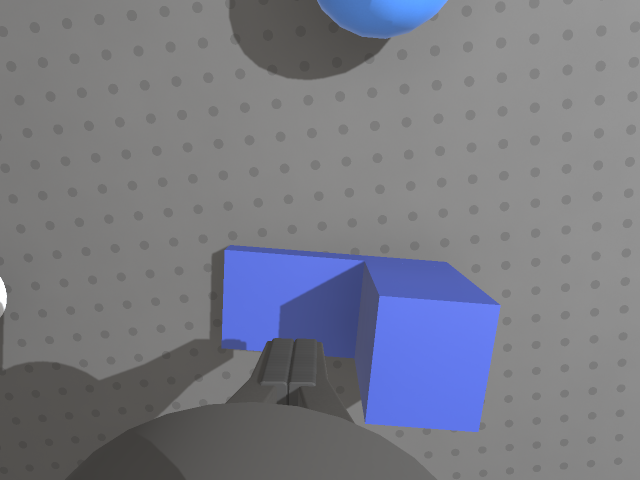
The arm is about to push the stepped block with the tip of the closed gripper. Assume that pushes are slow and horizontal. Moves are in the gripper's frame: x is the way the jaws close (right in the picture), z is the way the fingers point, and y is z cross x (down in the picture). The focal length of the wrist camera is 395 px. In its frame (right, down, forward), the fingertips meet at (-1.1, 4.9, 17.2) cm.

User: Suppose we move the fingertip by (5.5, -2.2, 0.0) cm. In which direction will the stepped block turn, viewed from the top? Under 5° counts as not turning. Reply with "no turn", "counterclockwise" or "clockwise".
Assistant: clockwise
